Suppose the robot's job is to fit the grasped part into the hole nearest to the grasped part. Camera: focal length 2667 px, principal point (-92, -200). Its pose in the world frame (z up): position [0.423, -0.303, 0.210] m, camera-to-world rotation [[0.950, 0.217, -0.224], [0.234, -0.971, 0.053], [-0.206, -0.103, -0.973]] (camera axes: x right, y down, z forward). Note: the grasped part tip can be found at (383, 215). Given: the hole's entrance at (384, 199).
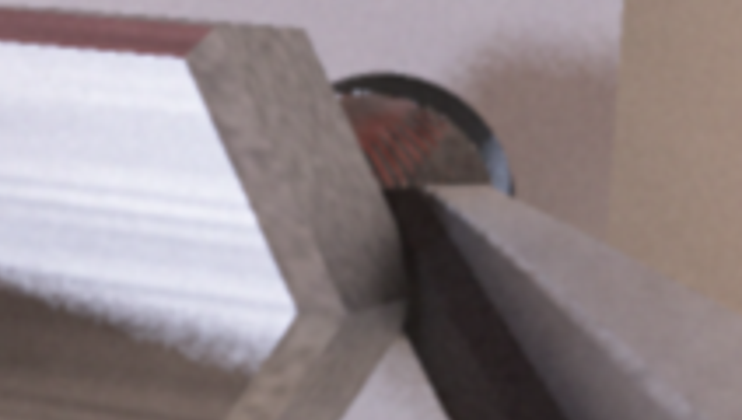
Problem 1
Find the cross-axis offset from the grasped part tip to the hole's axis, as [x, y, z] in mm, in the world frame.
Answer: [-0.2, 0.7, 0.0]

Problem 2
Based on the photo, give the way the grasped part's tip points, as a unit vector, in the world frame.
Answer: [0.26, 0.08, -0.96]

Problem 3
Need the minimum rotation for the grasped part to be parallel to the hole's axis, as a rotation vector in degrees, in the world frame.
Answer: [-4, 15, 0]

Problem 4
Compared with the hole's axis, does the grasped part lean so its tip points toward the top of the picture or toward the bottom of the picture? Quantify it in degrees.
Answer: up, 0.7°

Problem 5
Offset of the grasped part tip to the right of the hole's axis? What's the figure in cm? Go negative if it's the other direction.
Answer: 0.00

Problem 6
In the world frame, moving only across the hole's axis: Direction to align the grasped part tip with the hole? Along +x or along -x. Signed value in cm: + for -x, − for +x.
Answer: +0.02

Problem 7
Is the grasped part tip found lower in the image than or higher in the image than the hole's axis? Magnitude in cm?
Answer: lower, 0.08 cm

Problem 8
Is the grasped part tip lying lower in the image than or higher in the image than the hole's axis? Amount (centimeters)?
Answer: lower, 0.08 cm

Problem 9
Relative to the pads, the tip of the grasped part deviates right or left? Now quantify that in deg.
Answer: right, 26.3°

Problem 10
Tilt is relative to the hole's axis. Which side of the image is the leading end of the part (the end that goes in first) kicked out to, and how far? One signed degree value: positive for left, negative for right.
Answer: -15.6°

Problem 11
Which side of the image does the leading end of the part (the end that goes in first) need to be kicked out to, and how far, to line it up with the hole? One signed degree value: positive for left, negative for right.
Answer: 15.6°

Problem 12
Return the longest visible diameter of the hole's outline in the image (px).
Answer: 261 px

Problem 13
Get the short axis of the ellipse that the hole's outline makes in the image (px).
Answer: 252 px

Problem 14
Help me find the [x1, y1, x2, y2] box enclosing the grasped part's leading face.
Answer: [277, 102, 493, 328]

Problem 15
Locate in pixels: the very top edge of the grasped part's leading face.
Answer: (380, 102)

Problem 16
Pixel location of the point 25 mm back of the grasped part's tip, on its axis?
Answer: (247, 240)

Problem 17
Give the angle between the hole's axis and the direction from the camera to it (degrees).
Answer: 3.1°

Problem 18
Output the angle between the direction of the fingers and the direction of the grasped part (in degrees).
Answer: 29.1°

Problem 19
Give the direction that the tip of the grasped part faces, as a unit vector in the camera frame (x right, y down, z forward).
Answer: [0.46, 0.08, 0.88]

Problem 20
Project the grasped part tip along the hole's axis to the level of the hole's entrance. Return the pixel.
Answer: (385, 211)

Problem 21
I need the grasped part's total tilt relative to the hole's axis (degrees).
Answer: 15.6°
